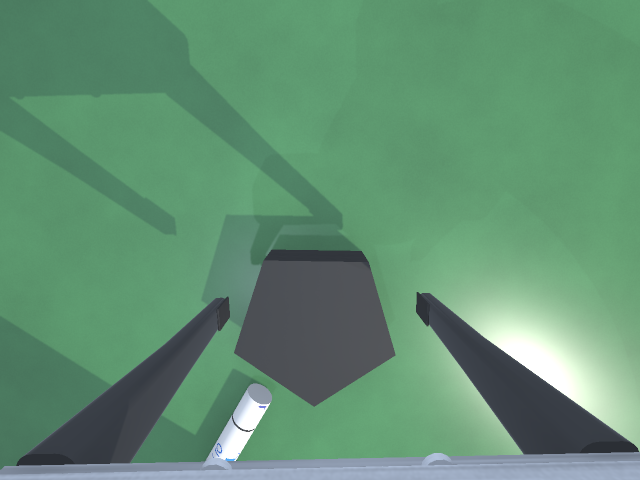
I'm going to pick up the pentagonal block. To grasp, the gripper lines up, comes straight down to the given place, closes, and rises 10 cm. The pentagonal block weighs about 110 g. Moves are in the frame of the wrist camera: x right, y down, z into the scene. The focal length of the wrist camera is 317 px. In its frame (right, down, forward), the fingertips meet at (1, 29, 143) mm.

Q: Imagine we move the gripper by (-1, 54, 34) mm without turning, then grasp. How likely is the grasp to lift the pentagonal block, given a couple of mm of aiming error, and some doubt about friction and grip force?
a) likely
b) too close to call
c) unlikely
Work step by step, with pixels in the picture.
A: Open fingertips: (244, 390) and (395, 386)
Their height above the table: 18 mm
Way in: clear.
The fingers overlap it by 9 mm from their tips.
They only catch its edge, so the first finger pushes it aside.
Answer: c
